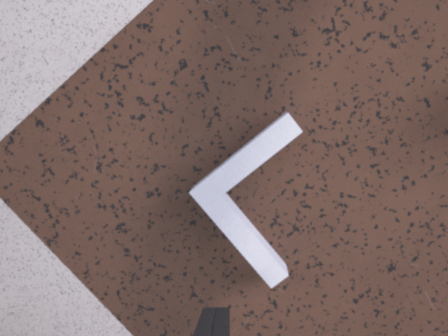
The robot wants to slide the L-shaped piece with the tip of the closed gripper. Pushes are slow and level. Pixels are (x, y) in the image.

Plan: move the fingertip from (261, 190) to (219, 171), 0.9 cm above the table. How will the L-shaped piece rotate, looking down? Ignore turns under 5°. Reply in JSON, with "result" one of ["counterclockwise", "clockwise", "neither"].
{"result": "counterclockwise"}

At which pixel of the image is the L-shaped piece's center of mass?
(246, 198)
